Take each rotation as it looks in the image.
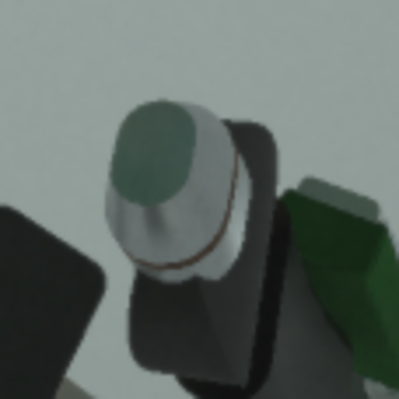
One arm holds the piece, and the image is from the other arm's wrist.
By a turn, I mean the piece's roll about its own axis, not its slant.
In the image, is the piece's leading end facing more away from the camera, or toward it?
Toward
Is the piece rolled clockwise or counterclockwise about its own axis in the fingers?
Counterclockwise
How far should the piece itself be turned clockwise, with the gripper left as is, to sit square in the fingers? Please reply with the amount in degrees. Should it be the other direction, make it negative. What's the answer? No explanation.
15
